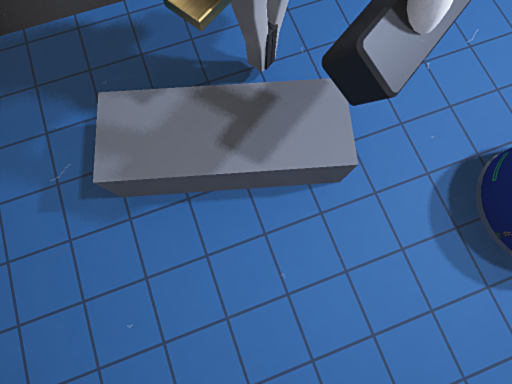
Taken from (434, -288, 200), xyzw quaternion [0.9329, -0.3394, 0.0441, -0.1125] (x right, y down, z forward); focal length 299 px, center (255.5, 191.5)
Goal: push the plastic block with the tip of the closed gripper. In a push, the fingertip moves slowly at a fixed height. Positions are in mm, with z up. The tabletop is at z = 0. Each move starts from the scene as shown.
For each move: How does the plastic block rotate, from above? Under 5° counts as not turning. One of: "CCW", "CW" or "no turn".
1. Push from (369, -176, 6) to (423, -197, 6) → no turn
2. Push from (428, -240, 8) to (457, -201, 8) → CW
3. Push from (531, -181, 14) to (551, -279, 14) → CW
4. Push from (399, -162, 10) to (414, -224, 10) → CCW
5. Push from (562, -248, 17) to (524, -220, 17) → CCW
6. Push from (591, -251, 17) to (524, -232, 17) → no turn
